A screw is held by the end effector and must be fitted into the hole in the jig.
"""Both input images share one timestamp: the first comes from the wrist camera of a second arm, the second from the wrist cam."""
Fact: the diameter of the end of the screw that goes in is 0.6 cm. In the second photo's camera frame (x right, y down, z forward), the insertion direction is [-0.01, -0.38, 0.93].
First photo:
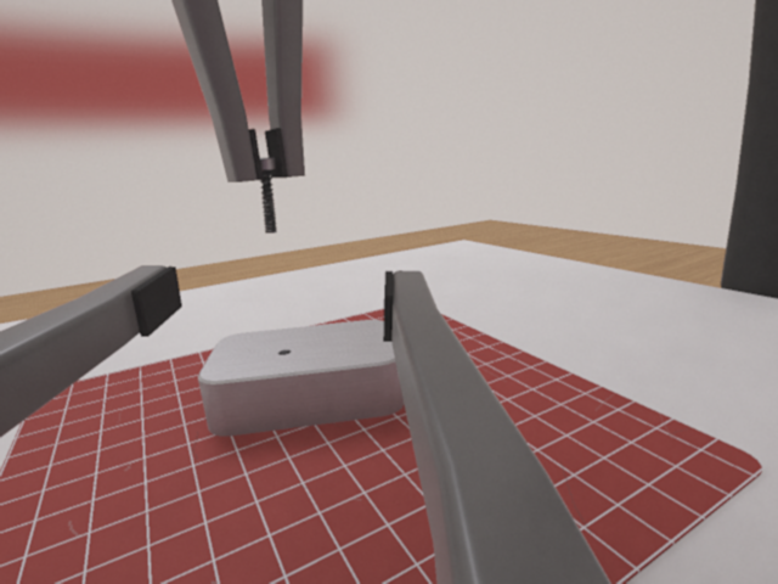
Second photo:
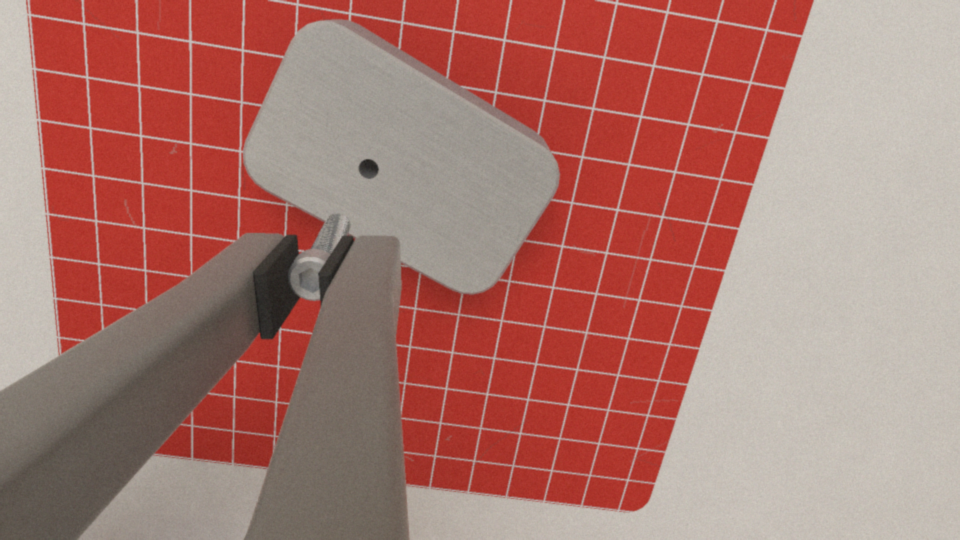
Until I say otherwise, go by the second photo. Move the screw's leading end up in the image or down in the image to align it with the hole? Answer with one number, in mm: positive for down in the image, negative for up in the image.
0.6

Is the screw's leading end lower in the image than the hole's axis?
no

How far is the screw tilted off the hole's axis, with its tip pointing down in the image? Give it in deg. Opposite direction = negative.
-1.0

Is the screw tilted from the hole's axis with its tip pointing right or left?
left

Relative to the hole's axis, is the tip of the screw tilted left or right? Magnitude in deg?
1.9° left

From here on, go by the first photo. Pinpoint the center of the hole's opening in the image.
[284, 352]

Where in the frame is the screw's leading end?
[271, 232]

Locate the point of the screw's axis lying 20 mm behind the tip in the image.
[267, 188]

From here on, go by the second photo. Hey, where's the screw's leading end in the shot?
[338, 224]

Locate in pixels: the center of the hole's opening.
[368, 168]

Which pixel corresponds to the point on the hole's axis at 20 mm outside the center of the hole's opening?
[358, 184]

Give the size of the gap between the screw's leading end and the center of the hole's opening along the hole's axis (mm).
59.8

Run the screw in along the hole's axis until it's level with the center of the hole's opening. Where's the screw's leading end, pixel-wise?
[373, 167]

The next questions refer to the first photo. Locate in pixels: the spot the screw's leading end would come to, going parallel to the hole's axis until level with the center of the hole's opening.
[286, 351]
